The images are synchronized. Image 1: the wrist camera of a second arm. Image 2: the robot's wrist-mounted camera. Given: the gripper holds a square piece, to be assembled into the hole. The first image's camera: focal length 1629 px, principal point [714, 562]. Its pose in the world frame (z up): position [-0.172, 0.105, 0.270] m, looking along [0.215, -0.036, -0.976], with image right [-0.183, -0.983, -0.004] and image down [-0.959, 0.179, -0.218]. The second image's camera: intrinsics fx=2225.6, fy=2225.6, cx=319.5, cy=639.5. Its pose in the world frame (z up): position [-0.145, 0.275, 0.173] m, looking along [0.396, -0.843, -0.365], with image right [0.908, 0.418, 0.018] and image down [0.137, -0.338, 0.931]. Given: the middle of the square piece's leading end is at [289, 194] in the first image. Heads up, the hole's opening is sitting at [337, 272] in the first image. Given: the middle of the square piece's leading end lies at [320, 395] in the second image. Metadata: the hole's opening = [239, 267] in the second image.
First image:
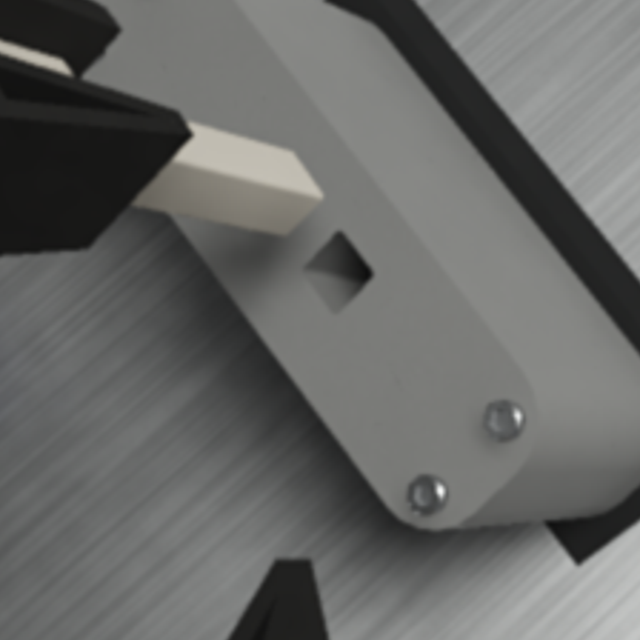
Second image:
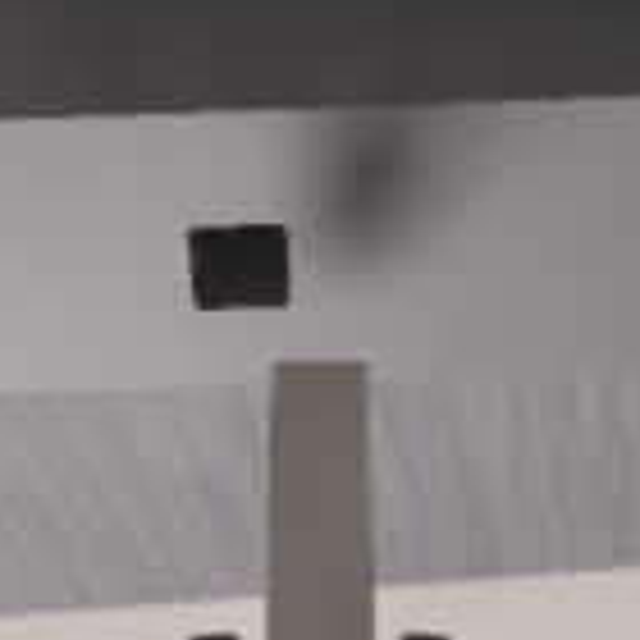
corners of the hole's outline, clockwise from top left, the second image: [186, 226], [286, 223], [291, 307], [194, 310]
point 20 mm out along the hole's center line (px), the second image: [232, 423]
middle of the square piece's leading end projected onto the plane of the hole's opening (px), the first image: [337, 206]
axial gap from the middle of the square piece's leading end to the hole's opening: 9.8 mm
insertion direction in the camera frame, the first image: [0.35, -0.06, 0.93]
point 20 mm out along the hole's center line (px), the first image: [235, 254]
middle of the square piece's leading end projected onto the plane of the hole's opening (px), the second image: [320, 321]
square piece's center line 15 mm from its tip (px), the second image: [320, 521]

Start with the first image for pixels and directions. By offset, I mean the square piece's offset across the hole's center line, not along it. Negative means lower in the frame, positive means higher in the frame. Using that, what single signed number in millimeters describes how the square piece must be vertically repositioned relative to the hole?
-7.8 mm

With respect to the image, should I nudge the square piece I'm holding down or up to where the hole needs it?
down

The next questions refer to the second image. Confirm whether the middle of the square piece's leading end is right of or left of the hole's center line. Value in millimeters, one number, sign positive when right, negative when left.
6.4

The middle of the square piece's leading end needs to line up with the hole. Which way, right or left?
left
